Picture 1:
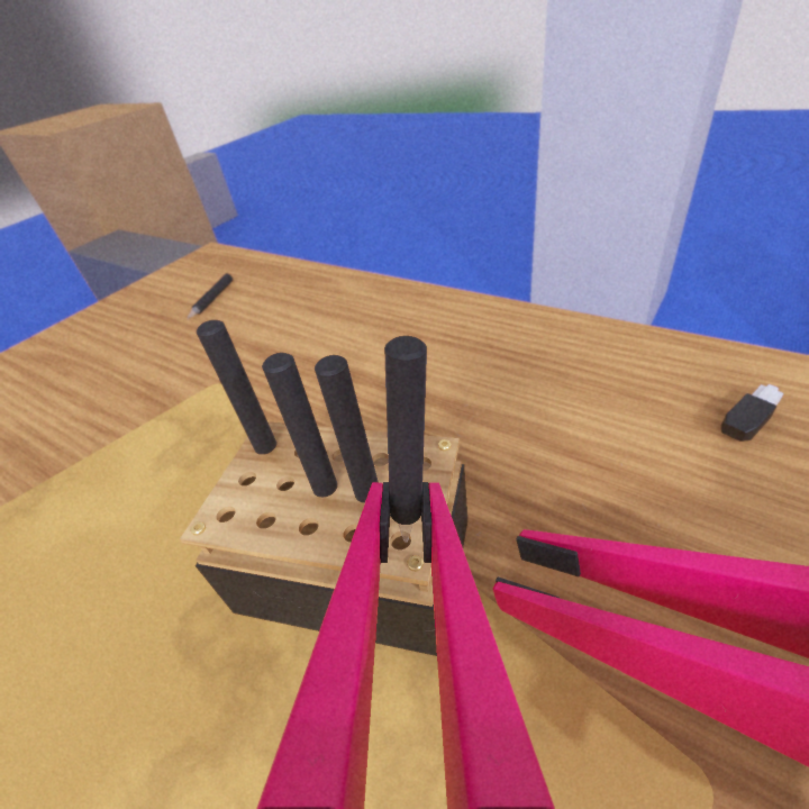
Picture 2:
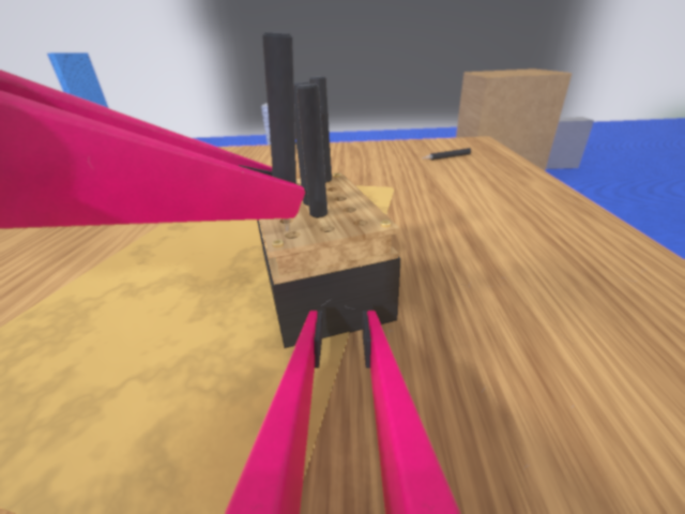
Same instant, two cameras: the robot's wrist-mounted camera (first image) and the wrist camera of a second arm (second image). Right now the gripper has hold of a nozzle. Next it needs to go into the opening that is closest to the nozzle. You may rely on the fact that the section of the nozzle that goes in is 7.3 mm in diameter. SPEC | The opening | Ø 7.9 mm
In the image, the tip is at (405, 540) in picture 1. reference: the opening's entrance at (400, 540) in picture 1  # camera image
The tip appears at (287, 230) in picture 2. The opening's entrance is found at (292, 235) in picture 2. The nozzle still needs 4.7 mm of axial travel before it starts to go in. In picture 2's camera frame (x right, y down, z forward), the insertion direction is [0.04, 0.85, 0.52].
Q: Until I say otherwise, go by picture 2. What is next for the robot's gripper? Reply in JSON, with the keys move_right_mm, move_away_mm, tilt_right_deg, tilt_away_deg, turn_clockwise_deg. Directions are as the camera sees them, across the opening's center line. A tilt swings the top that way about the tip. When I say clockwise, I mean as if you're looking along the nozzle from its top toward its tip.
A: {"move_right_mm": 2.2, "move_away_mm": 3.4, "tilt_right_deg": -5, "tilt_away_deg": 6, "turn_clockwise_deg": 0}
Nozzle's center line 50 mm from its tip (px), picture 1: (405, 438)
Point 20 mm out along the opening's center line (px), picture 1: (393, 507)
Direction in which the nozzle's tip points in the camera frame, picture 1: [0.00, 0.77, 0.64]
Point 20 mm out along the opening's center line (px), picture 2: (287, 198)
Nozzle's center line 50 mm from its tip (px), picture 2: (282, 126)
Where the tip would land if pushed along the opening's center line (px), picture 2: (288, 238)
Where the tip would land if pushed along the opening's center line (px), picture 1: (407, 547)
